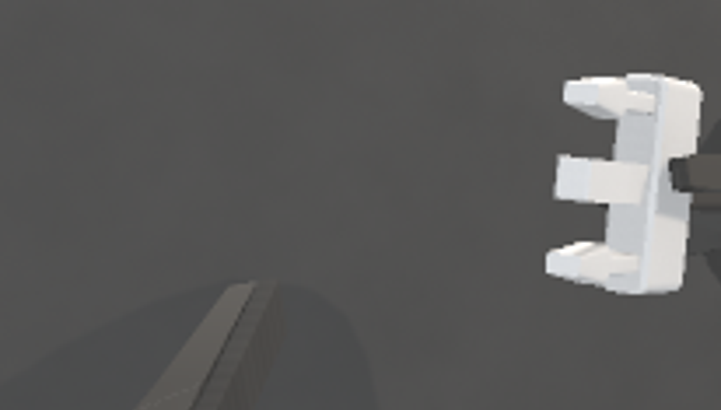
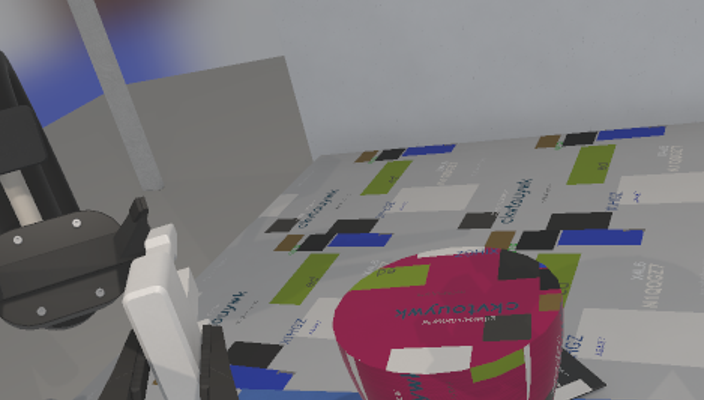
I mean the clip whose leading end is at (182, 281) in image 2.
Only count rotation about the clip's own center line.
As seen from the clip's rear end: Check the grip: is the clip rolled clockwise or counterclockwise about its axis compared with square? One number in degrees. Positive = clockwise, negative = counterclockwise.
-16

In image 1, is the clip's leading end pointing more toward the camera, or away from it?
Toward
